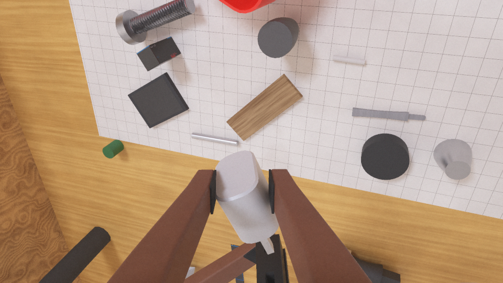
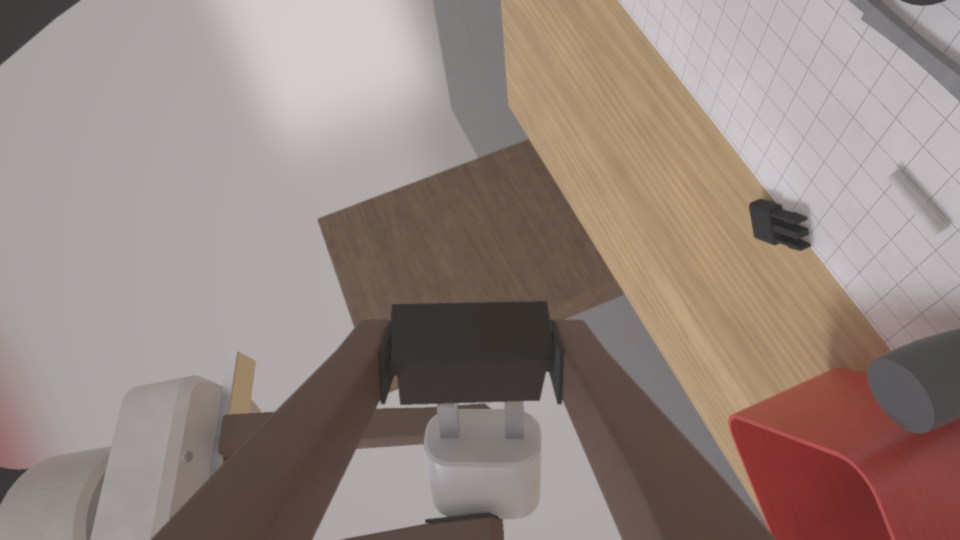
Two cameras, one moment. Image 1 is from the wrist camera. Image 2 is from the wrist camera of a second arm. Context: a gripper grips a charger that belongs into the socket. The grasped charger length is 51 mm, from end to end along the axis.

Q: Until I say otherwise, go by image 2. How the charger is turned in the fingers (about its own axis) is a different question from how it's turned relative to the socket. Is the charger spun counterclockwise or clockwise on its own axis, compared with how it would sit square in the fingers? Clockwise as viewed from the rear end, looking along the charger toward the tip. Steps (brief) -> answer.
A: Across its tip, its midline runs from (437,401) to (524,402)
Square in the fingers, that would run from (436,404) to (523,399)
So it's rolled about 4° counterclockwise
Answer: Counterclockwise
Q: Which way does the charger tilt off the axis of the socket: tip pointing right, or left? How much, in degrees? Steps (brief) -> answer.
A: Tip at (480,402)
50 mm back along its center line: (486,488)
If it were straight, that would be at (474,467)
The difference has a component of 12.3 px right
At about 2.65 px/mm, that's 12.3 / 2.65 = 4.6 mm
Its rear end leans asin(4.6 / 50) = 5° that way, so its tip points left
Answer: Left, 5°
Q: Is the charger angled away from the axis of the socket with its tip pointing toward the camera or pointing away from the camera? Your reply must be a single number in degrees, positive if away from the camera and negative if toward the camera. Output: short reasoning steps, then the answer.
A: Tip at (480,402)
50 mm back along its center line: (486,488)
If it were straight, that would be at (474,467)
The difference has a component of 22.0 px toward the camera
At about 2.56 px/mm, that's 22.0 / 2.56 = 8.6 mm
Its rear end leans asin(8.6 / 50) = 10° that way, so its tip points away from the camera
Answer: +10
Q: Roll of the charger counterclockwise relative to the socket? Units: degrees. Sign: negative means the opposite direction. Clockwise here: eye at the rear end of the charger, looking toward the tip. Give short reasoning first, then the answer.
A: Across its tip, its midline runs from (437,401) to (524,402)
Matched to the socket, that would run from (436,405) to (523,398)
So it's rolled about 6° counterclockwise
Answer: +6
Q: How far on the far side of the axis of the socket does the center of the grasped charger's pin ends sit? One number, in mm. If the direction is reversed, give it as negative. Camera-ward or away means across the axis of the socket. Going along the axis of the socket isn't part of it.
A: +3.6
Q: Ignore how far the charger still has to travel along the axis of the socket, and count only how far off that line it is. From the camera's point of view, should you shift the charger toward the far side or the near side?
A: The near side
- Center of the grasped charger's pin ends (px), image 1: (268,235)
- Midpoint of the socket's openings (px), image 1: (268,261)
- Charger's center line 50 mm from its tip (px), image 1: (235,174)
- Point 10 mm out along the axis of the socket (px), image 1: (266,252)
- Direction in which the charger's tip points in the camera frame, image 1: [0.37, 0.79, 0.49]
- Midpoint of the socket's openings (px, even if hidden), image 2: (469,379)
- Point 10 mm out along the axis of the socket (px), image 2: (468,396)
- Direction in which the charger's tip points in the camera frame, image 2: [-0.04, -0.78, -0.63]
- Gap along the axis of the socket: 19.7 mm
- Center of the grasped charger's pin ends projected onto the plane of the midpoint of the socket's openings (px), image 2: (483,369)
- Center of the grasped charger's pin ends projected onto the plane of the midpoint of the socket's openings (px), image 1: (273,254)
